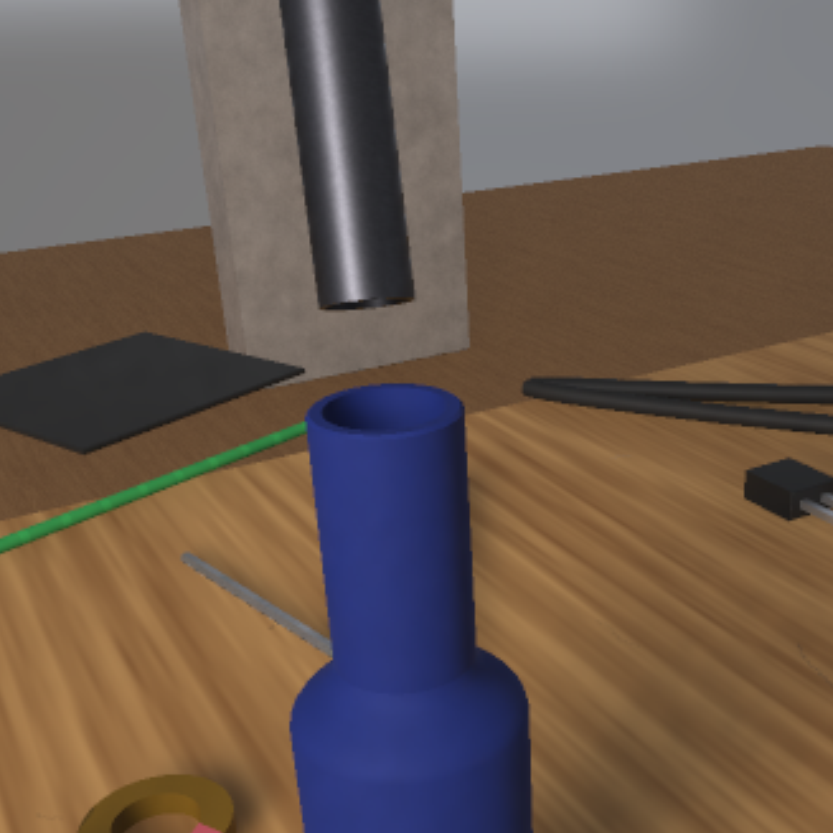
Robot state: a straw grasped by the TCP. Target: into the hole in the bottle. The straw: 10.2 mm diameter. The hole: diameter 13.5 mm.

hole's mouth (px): (384, 407)
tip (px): (367, 304)
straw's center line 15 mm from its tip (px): (349, 158)
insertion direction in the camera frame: [0.03, 0.89, 0.45]
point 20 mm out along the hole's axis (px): (368, 217)
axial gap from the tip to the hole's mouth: 10.4 mm
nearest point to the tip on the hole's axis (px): (376, 311)
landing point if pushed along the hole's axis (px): (375, 398)
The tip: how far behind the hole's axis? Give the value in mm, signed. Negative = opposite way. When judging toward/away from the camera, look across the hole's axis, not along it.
3.3
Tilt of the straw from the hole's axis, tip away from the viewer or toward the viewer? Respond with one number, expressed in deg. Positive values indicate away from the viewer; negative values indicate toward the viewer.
-20
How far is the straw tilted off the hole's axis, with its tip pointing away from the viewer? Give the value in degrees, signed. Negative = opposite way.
-20
